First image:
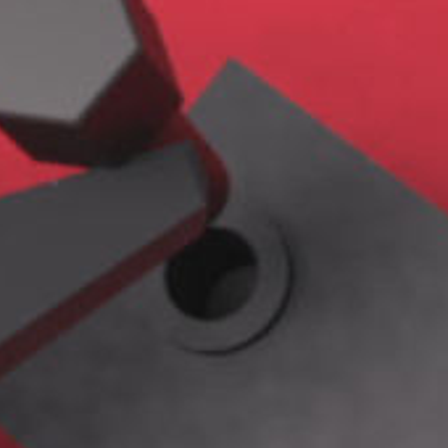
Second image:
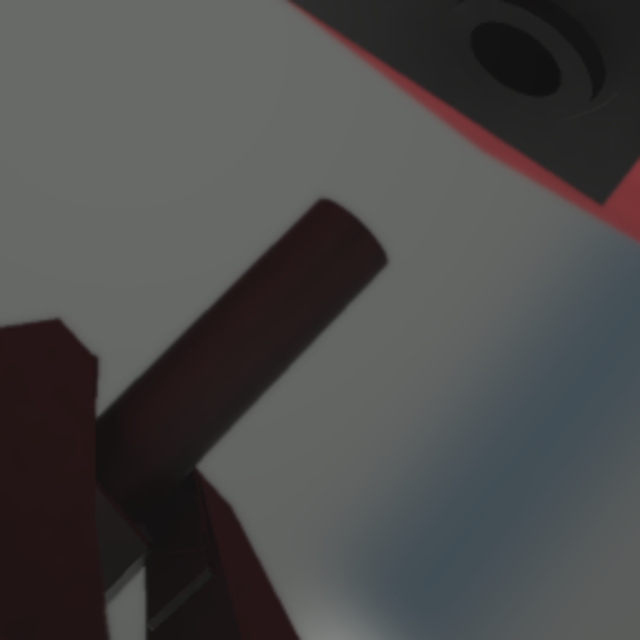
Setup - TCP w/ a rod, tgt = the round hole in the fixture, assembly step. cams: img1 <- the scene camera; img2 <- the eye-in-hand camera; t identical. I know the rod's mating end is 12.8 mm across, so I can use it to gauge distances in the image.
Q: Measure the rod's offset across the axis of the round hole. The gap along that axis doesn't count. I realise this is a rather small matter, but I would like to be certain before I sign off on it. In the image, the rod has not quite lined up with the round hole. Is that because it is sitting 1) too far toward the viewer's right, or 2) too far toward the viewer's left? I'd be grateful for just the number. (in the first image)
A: 1

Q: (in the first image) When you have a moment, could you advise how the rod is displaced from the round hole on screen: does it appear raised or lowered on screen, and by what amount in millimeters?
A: Raised, 3.3 mm

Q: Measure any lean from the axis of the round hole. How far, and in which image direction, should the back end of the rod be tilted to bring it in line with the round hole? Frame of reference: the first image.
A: 3° to the left
